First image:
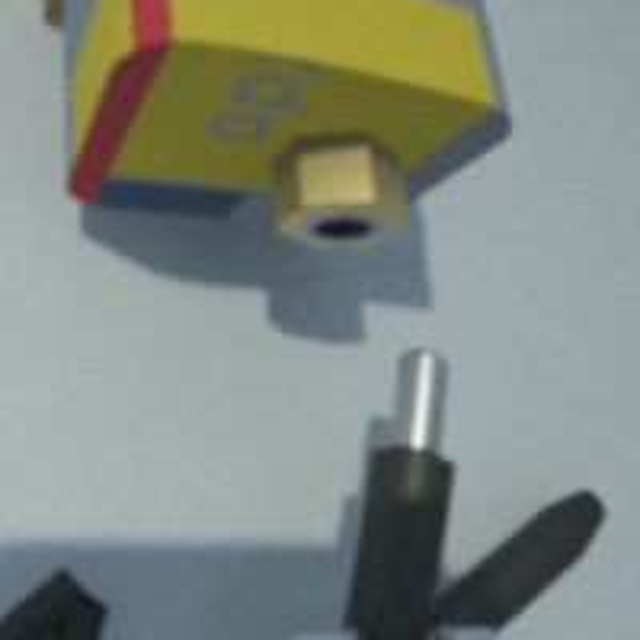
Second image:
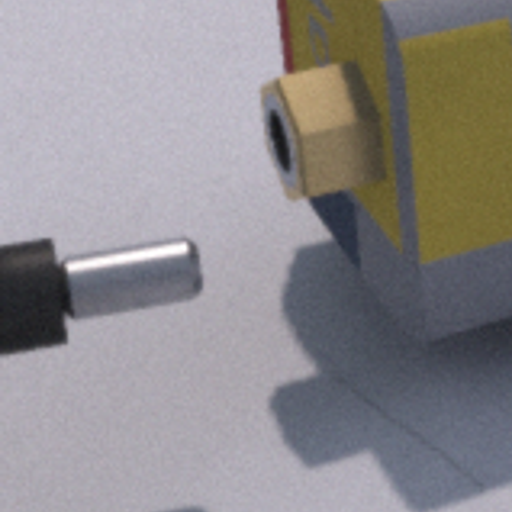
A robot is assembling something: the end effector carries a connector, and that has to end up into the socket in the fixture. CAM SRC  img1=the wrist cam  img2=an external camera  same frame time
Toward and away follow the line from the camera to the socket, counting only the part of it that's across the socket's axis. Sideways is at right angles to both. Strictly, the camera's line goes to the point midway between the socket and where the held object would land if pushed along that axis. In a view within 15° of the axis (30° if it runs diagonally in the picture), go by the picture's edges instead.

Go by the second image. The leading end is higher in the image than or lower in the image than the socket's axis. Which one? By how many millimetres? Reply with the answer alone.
9 mm lower
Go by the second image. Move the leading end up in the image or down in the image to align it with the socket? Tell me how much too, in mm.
9 mm up
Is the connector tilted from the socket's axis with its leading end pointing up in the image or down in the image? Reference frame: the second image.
down
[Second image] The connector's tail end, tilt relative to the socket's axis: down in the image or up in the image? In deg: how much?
4.9° up
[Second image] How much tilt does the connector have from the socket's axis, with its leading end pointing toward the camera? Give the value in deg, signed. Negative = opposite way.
8.6
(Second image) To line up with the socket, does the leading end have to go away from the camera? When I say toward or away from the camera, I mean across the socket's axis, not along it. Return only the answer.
yes
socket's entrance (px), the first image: (342, 228)
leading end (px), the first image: (424, 355)
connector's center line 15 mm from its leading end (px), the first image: (408, 497)
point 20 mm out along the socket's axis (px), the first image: (353, 434)
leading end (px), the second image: (199, 266)
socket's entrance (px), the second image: (280, 141)
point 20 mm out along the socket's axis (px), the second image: (47, 195)
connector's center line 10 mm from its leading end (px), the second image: (73, 288)
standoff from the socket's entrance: 11 mm
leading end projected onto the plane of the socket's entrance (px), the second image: (325, 233)
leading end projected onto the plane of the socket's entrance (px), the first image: (416, 256)
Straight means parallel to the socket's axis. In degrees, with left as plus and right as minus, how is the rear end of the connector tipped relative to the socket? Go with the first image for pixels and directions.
+8.4°
